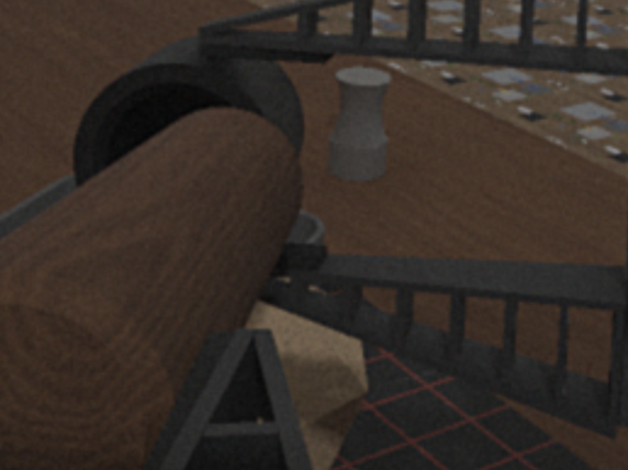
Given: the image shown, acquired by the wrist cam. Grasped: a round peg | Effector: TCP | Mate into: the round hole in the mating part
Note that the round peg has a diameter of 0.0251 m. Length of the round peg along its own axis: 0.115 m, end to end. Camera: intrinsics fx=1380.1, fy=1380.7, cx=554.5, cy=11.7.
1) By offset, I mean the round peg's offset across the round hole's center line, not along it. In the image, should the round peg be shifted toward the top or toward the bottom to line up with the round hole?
Toward the bottom

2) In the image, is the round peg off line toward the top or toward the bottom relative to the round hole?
Toward the top

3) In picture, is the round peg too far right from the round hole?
Yes

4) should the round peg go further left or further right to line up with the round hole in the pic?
further left

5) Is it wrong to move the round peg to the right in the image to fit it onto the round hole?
Yes

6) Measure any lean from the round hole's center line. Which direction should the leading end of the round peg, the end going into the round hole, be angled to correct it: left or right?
right

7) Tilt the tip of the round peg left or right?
Right

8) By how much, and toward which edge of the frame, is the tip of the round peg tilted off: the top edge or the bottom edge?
6° toward the bottom edge
